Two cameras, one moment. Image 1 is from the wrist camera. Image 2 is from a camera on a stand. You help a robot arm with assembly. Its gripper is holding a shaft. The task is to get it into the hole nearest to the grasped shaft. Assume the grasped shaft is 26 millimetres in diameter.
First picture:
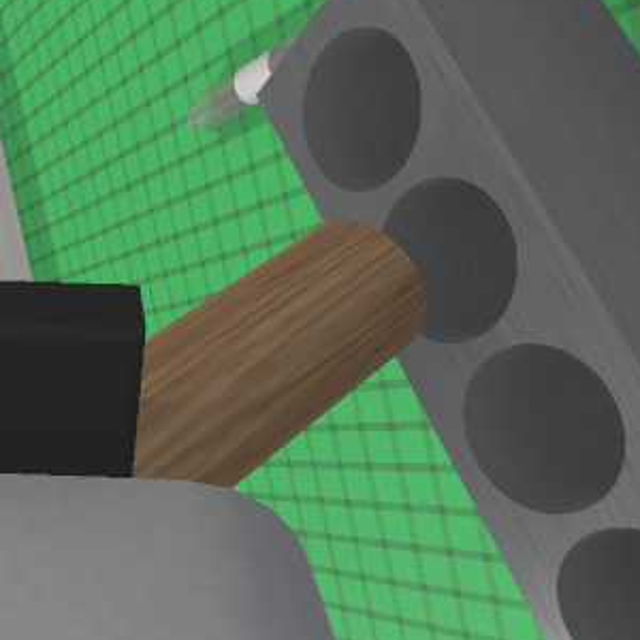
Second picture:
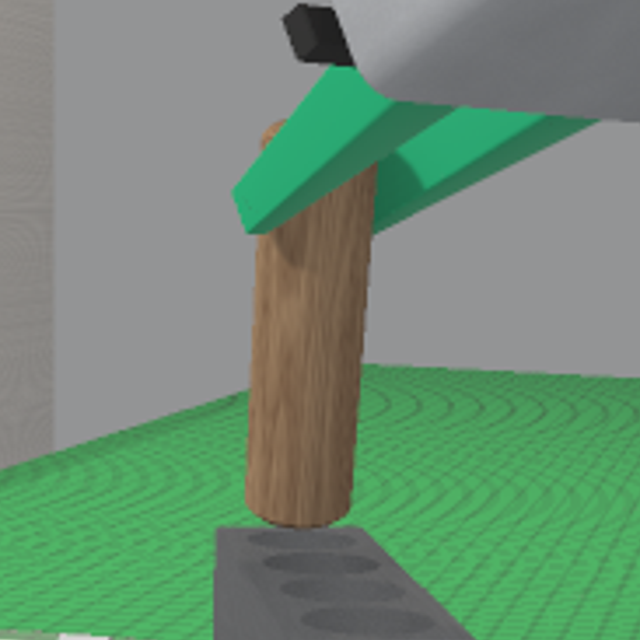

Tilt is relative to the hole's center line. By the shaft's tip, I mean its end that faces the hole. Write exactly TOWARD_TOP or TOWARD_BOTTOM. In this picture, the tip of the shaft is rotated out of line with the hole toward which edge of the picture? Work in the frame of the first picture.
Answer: TOWARD_TOP
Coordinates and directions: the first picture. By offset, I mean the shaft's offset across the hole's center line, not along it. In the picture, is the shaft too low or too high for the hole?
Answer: It's too low in the picture.
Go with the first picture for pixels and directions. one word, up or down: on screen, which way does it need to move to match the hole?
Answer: up
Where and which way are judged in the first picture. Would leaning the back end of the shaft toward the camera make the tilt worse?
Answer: Yes
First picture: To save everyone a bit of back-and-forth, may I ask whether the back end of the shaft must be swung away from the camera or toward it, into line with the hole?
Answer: Away
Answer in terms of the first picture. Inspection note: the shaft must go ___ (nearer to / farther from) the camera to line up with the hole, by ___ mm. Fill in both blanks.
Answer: Nearer to, 6 mm
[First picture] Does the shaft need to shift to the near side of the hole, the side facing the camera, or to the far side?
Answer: near
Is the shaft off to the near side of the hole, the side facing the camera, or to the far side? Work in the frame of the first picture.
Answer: far
